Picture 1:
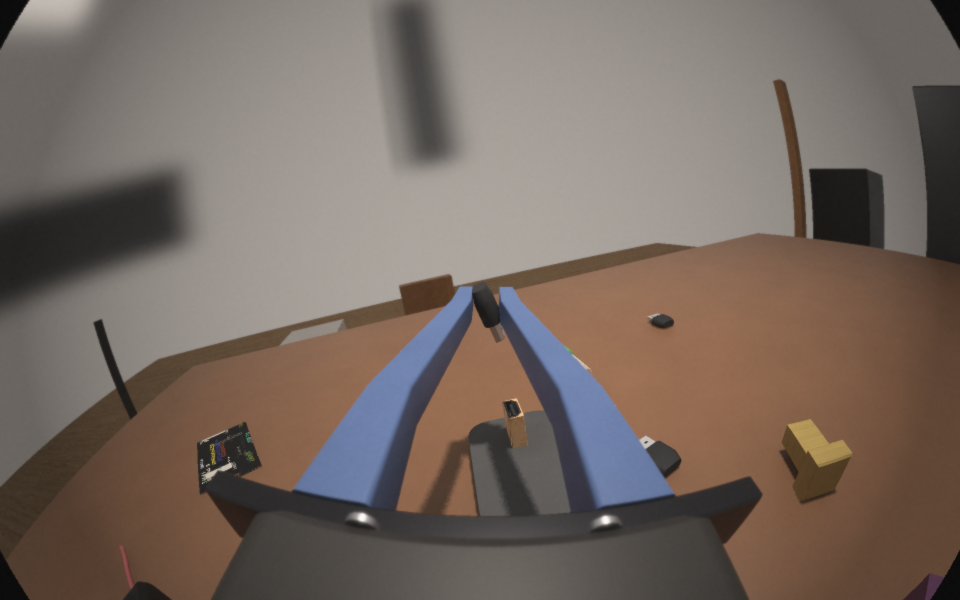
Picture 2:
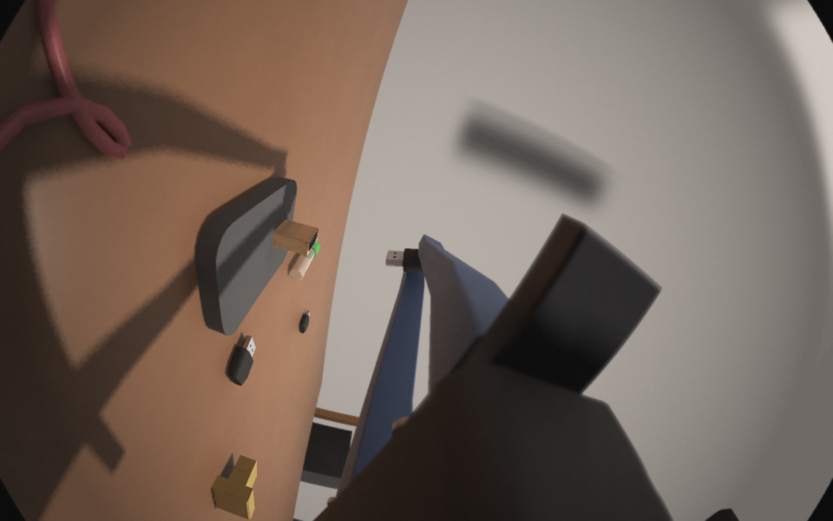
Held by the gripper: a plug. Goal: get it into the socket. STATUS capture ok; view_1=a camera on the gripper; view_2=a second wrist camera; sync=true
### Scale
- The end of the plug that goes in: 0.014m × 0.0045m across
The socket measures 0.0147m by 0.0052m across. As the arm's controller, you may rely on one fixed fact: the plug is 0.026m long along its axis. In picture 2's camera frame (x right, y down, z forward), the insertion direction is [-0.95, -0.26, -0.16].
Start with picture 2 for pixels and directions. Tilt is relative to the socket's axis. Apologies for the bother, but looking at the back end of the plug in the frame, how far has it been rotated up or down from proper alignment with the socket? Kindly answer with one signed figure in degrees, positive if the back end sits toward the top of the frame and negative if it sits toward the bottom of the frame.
+12°
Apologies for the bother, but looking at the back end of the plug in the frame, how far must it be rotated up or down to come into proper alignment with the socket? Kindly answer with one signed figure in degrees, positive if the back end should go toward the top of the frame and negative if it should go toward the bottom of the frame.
-12°
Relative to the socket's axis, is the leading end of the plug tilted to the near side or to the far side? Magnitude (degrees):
Far side, 8°
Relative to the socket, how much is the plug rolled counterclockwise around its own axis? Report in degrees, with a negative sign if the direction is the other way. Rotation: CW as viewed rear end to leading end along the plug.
-8
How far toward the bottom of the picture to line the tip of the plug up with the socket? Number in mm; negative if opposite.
1.3
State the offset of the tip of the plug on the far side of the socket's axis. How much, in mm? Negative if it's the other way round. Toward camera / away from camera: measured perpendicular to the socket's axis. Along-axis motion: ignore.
2.6
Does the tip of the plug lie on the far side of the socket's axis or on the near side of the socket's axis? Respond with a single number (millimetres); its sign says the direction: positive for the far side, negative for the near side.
2.6
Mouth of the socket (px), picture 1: [512, 408]
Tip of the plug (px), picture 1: [500, 335]
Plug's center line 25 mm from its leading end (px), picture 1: [479, 289]
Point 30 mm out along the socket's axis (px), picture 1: [504, 357]
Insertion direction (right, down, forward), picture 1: [0.17, 0.95, 0.24]
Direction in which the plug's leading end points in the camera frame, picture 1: [0.40, 0.88, 0.27]
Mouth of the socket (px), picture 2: [313, 241]
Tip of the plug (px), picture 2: [386, 258]
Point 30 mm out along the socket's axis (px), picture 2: [367, 255]
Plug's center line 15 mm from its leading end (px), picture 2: [414, 260]
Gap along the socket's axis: 40.5 mm
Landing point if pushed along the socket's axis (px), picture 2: [314, 239]
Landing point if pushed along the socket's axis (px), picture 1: [511, 405]
